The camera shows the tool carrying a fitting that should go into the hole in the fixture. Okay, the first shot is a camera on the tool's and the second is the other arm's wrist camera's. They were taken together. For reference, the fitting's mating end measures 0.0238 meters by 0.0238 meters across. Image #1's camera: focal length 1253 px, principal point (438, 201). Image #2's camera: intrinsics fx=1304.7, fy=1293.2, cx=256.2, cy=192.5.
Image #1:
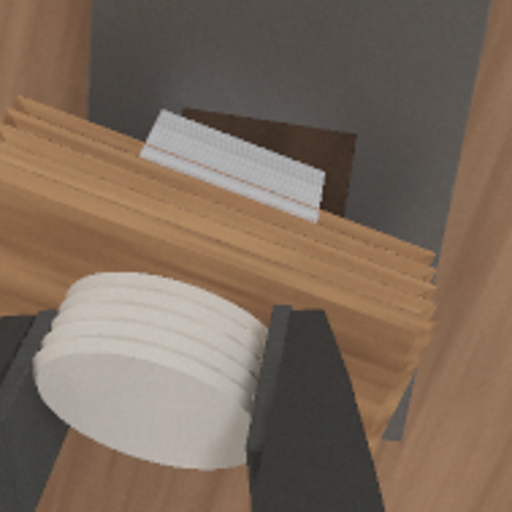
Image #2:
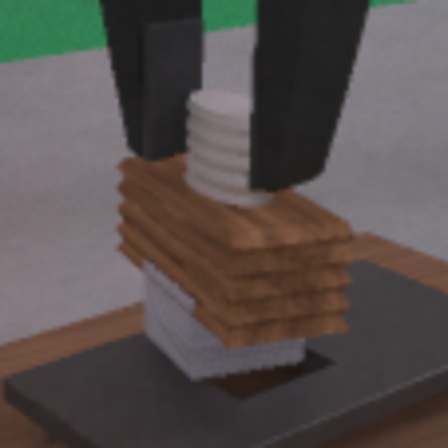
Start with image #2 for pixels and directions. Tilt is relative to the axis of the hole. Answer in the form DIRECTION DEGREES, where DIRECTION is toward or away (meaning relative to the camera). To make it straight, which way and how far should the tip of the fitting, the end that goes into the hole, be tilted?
away 2
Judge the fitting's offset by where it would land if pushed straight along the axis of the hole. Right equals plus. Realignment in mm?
5.6 mm
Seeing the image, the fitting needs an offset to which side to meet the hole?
The right
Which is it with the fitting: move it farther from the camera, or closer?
Move it closer to the camera, 3.1 mm.
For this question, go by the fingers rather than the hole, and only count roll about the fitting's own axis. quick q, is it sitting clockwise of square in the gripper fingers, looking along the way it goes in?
yes
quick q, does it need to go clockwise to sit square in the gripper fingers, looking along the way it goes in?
no
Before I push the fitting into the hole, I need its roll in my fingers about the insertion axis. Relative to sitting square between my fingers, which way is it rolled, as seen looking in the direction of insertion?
Clockwise
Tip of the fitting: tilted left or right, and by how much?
Left by 3°
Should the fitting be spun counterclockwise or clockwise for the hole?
Counterclockwise
